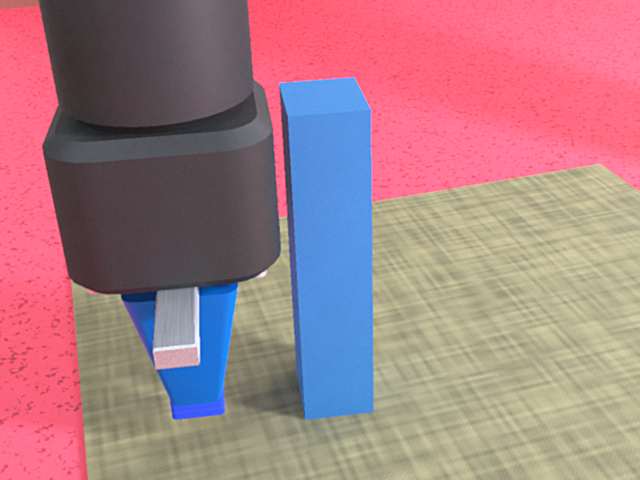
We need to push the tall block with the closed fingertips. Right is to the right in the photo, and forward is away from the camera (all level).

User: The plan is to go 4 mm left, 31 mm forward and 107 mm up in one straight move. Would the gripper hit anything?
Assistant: No
